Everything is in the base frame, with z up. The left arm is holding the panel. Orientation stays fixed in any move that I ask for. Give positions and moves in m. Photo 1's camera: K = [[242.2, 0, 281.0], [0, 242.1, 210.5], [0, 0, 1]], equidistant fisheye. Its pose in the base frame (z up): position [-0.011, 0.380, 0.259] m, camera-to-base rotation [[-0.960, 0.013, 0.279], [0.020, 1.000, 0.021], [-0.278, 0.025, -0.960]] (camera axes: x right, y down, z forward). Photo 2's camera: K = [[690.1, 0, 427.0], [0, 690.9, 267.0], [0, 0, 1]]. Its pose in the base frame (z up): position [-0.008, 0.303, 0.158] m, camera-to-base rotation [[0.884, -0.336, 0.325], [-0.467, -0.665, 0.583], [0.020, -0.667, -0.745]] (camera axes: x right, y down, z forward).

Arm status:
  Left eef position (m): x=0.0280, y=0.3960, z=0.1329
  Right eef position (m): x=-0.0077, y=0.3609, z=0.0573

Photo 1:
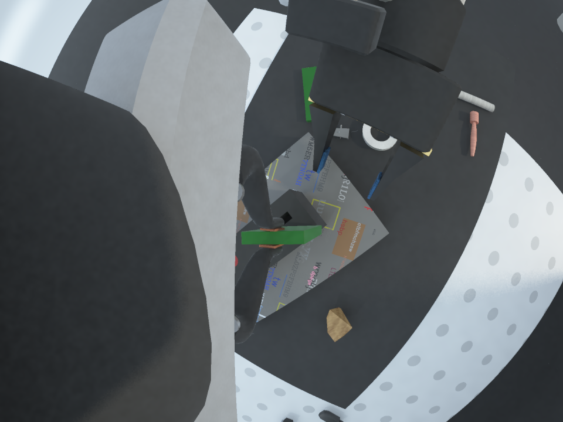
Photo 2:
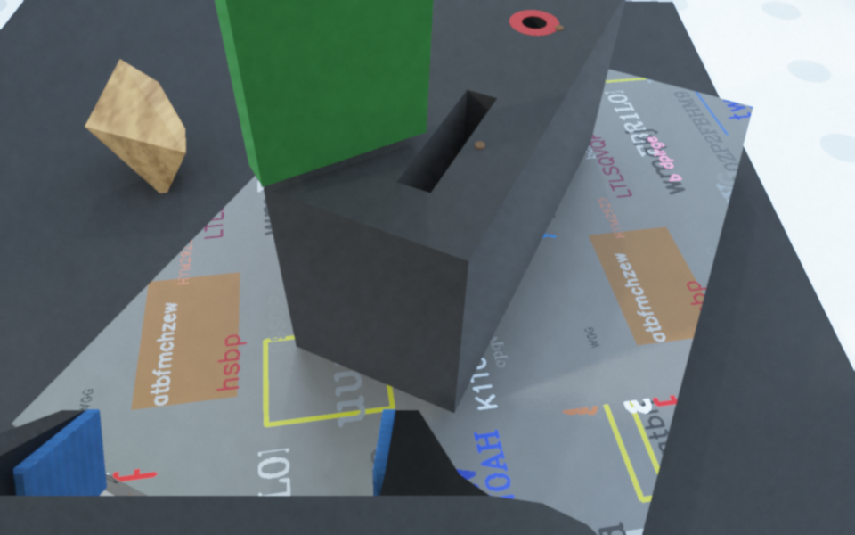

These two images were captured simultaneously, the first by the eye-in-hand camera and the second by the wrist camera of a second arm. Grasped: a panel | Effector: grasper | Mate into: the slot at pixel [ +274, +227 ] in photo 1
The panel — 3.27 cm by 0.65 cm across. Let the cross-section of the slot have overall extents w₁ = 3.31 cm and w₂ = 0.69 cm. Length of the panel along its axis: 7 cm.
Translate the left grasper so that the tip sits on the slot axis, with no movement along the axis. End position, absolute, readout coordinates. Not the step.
x=0.0503, y=0.3941, z=0.1329
